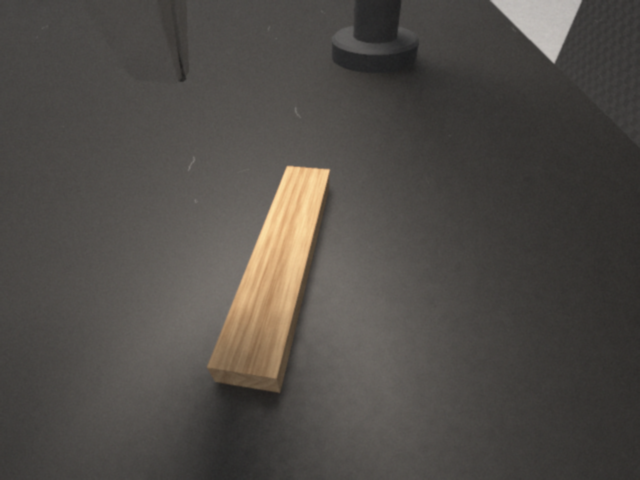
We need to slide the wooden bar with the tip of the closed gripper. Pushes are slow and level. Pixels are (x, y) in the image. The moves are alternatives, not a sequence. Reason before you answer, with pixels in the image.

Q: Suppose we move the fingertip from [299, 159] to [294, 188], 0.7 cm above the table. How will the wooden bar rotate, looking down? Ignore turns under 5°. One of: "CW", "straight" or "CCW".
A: Center of mass: [284, 253]
The line of the push goes through the center of mass.
That leaves almost no lever to turn it.
Answer: straight

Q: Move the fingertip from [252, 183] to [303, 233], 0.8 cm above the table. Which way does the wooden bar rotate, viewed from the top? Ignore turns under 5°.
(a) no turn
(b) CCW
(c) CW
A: Center of mass: [284, 253]
Looking along the push, its line passes 1.5 cm left of the center of mass.
Pushing on the left turns it clockwise.
Answer: c

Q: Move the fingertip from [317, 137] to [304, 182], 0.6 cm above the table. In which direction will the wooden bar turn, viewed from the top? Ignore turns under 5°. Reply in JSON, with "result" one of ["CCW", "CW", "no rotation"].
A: Center of mass: [284, 253]
The line of the push goes through the center of mass.
That leaves almost no lever to turn it.
Answer: {"result": "no rotation"}

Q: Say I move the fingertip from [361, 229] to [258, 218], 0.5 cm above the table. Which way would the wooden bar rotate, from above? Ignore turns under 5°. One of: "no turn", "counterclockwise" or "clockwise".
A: Center of mass: [284, 253]
Looking along the push, its line passes 2.5 cm right of the center of mass.
Pushing on the right turns it counterclockwise.
Answer: counterclockwise

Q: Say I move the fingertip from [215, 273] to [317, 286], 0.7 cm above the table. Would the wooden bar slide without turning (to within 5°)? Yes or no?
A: Center of mass: [284, 253]
Looking along the push, its line passes 1.7 cm right of the center of mass.
Pushing on the right turns it counterclockwise.
Answer: No

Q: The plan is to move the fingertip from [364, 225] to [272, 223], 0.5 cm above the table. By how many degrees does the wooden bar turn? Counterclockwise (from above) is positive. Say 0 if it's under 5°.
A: Center of mass: [284, 253]
Looking along the push, its line passes 2.3 cm right of the center of mass.
Pushing on the right turns it counterclockwise.
Answer: 27

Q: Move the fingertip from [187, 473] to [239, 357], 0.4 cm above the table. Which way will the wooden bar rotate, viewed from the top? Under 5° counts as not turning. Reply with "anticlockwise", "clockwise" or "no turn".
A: Center of mass: [284, 253]
The line of the push goes through the center of mass.
That leaves almost no lever to turn it.
Answer: no turn

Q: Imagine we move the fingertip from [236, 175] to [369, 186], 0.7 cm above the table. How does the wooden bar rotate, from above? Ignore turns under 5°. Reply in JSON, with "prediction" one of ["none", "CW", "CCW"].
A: Center of mass: [284, 253]
Looking along the push, its line passes 5.9 cm left of the center of mass.
Pushing on the left turns it clockwise.
Answer: {"prediction": "CW"}
